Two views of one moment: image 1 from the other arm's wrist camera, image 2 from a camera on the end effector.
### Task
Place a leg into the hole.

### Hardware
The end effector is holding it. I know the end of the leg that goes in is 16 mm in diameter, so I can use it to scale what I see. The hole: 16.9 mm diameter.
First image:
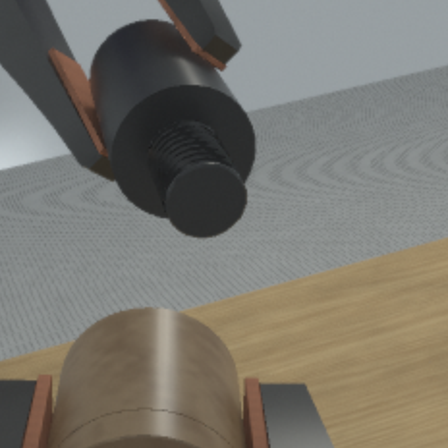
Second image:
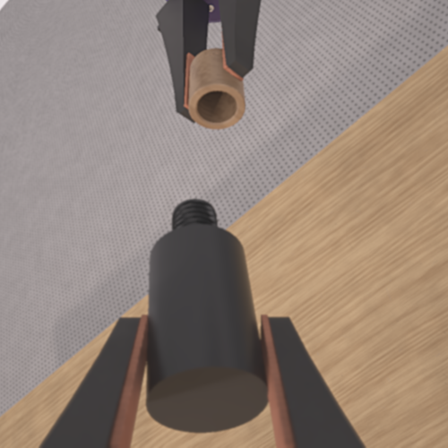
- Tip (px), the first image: (206, 202)
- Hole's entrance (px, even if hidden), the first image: (149, 384)
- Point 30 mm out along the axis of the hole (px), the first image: (152, 279)
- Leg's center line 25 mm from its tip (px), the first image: (181, 147)
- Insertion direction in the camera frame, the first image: [-0.01, 0.32, -0.95]
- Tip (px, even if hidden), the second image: (194, 215)
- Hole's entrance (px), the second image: (217, 108)
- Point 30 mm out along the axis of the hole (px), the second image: (218, 157)
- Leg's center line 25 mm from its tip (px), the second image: (198, 267)
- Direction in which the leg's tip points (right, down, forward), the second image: [-0.06, -0.59, 0.80]
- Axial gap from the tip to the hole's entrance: 54 mm
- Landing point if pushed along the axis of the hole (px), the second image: (196, 117)
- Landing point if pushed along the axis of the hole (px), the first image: (220, 363)

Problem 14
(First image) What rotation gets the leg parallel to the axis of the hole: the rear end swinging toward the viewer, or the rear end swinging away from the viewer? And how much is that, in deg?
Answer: Away, 4°

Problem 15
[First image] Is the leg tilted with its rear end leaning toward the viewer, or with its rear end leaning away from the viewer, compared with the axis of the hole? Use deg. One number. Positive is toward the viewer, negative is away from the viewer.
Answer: 4

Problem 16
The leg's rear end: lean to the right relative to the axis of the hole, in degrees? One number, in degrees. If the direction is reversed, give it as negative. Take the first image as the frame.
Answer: -10

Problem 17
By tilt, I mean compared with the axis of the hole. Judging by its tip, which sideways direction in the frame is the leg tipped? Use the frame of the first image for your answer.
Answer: Right

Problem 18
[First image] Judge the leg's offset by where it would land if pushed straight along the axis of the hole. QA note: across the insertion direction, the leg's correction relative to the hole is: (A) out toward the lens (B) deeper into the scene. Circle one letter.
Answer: B

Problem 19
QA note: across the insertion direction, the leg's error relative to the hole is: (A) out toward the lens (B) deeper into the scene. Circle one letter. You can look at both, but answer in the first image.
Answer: A

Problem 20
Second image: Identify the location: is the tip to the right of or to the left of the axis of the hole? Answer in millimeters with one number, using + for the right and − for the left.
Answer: -9

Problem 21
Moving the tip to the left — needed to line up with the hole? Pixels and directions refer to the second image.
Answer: No
